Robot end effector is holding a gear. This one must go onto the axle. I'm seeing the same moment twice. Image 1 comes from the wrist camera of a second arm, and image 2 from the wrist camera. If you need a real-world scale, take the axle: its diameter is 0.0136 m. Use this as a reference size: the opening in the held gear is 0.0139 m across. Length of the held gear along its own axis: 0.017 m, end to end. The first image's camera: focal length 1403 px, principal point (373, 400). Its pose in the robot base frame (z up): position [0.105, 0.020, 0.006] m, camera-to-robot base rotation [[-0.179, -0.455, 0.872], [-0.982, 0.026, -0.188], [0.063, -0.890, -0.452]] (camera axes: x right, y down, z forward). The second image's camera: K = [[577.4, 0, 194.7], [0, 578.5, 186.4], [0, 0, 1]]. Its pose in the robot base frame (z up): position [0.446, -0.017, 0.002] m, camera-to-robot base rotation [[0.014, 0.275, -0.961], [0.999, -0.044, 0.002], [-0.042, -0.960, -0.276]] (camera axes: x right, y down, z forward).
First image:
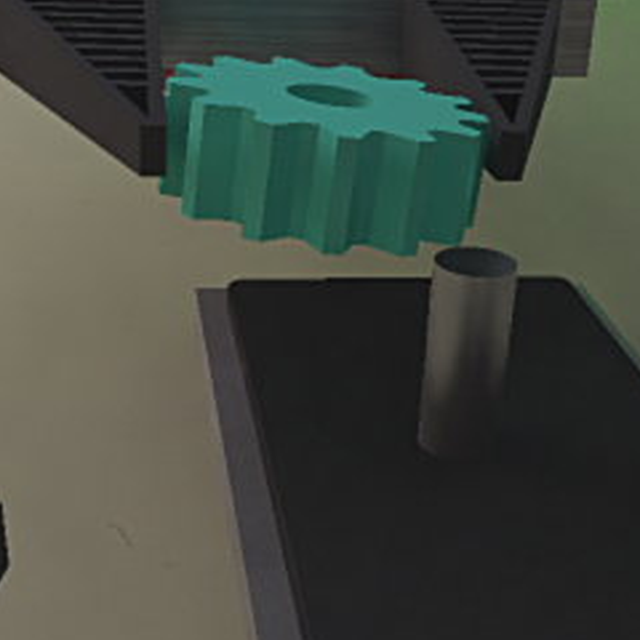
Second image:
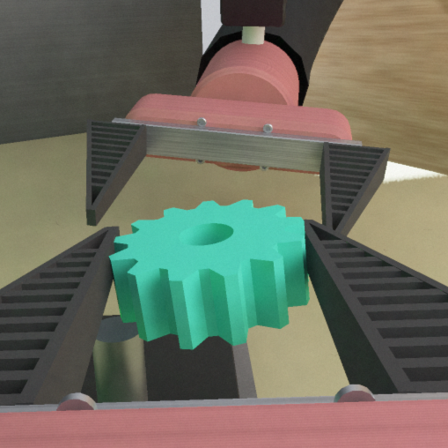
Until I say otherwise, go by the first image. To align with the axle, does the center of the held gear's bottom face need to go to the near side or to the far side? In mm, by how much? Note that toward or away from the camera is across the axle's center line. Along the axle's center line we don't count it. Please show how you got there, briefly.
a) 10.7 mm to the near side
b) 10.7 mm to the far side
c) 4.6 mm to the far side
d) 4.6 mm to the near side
The first image: leading end at (316, 202), axle at (475, 261)
The second image: leading end at (214, 293), axle at (116, 328)
Let g be the gap along the axis, d the offset away from the first image's camera, and s the offset to the right in the first image
s ≈ -25.8 mm
In the first image it looks 6.7 mm out along the axis: 0.93 g + 0.36 d + 0.02 s = 6.7
In the second image it looks 5.7 mm out along the axis: 0.87 g - 0.45 d + 0.18 s = 5.7
Solving: g = 9.5 mm, d = -4.6 mm
=> c
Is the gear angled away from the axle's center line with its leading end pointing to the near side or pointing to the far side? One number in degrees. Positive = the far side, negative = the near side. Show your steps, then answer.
If it were straight, the gear would be seen about 71° from end-on
It's seen about 74° from end-on
Its back end leans 74 - 71 = 3° to the far side, so its leading end points to the near side
=> -3
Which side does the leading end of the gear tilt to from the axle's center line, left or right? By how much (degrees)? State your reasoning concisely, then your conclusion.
Leading end at (316, 202)
10 mm back along its center line: (325, 139)
If it were straight, that would be at (319, 139)
The difference has a component of 5.5 px right
At about 6.57 px/mm, that's 5.5 / 6.57 = 0.8 mm
Its back end leans asin(0.8 / 10) = 5° that way, so its leading end points left
=> 5 deg left
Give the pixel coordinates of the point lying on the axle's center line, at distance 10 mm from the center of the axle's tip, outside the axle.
(481, 202)
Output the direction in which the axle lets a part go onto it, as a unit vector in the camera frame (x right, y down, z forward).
[-0.06, 0.89, 0.45]
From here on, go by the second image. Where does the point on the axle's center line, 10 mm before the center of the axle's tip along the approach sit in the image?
(113, 294)
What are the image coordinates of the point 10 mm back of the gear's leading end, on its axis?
(209, 258)
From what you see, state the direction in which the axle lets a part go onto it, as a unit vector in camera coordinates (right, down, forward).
[0.04, 0.96, 0.28]
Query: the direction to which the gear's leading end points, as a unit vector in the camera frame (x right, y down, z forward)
[0.13, 0.94, 0.30]
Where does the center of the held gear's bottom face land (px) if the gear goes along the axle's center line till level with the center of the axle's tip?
(215, 326)
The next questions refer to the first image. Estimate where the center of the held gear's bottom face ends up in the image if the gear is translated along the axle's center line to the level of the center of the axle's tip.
(314, 259)
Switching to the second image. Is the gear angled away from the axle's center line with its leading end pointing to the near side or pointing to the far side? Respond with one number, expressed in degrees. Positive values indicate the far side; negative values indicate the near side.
1
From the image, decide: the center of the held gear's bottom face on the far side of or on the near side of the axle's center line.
near side
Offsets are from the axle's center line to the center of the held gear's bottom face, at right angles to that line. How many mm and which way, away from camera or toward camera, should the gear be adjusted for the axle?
3.0 mm away from the camera.
